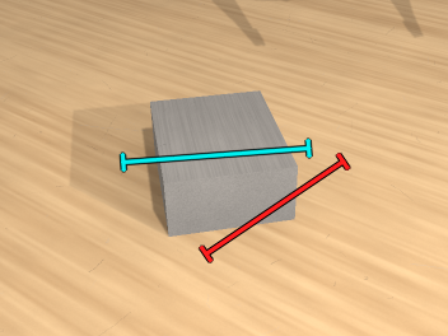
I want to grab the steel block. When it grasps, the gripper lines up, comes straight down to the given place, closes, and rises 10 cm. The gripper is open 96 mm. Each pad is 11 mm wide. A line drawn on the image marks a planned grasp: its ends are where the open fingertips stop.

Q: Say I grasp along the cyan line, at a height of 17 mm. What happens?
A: It's held firmly, and lifts cleanly.
